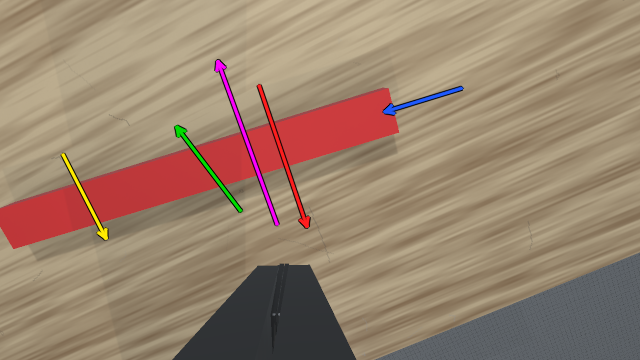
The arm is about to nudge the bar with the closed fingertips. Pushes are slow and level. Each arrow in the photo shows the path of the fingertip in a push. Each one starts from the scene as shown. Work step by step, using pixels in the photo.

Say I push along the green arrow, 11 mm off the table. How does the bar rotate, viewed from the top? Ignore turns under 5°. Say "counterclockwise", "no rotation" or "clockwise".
Center of mass: [196, 169]
Path: [240, 210] to [176, 127]
Looking along the push, its line passes 7 mm right of the center of mass.
Pushing on the right turns it counterclockwise.
Answer: counterclockwise

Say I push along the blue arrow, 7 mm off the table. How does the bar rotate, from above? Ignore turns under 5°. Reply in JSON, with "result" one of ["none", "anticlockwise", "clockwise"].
Center of mass: [196, 169]
Path: [461, 88] to [385, 111]
Looking along the push, its line passes 1 mm left of the center of mass.
That leaves almost no lever to turn it.
Answer: {"result": "none"}
